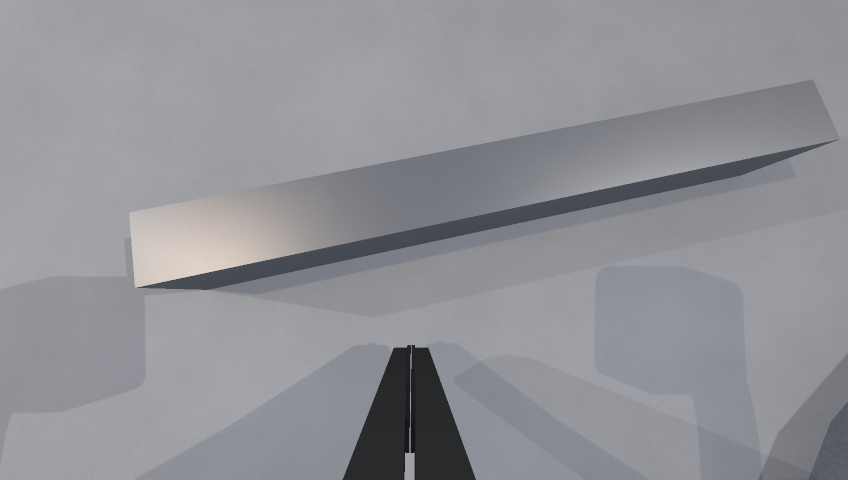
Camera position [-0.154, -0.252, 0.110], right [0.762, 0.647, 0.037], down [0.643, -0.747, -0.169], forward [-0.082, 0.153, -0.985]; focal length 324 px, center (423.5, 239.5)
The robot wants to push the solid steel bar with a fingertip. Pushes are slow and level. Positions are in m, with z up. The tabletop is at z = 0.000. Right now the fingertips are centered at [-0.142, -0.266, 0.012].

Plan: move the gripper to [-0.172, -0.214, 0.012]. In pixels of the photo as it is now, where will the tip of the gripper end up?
[444, 166]

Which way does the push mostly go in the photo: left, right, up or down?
up

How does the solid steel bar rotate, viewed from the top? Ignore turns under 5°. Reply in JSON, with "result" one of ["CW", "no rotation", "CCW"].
{"result": "CW"}

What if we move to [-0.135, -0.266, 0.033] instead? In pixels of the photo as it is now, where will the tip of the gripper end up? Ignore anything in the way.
[435, 401]
